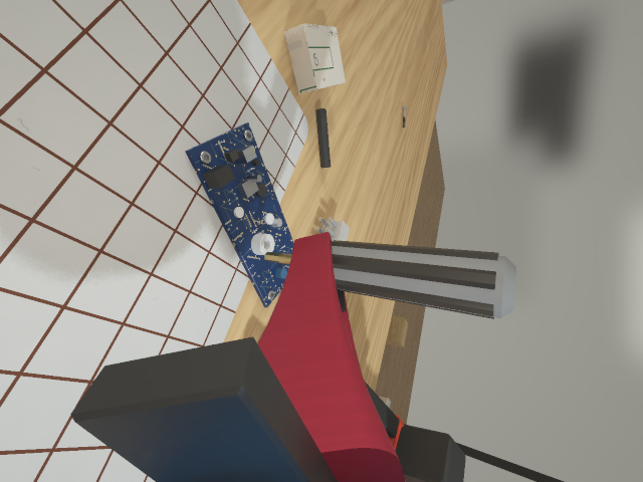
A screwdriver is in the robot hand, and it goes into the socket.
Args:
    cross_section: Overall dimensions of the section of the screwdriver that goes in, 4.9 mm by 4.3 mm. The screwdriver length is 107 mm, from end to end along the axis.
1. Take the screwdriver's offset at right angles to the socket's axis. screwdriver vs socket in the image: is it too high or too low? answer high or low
low
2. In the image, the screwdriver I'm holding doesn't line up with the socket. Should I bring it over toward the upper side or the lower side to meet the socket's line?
upper
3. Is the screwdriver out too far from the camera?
No
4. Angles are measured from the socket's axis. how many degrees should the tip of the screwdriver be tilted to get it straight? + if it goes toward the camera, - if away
+2°
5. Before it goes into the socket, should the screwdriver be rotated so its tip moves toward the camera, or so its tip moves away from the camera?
It should be rotated so its tip moves toward the camera.
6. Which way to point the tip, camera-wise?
Toward the camera.
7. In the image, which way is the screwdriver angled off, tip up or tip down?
Tip up
